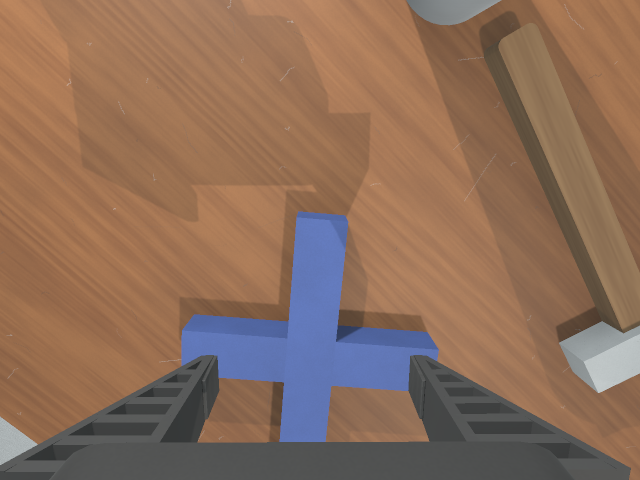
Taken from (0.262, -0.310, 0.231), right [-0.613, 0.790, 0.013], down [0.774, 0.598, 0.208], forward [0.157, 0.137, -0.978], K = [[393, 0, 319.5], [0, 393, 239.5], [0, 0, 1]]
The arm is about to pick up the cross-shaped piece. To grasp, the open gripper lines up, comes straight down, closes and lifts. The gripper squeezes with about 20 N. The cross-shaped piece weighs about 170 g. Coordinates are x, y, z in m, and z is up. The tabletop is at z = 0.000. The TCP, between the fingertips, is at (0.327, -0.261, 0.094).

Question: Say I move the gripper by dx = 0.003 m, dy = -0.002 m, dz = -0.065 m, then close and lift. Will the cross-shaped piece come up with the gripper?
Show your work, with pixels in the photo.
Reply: Open fingertips: (241, 309) and (375, 310)
Their height above the table: 0.029 m
Way in: clear.
Between the pads: nothing. They close 0.006 m short of it.
Answer: No

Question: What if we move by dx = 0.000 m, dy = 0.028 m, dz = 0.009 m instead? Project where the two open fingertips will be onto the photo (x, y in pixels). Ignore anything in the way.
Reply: (275, 428) and (472, 427)

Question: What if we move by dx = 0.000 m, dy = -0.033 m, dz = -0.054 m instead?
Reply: (190, 278) and (334, 279)
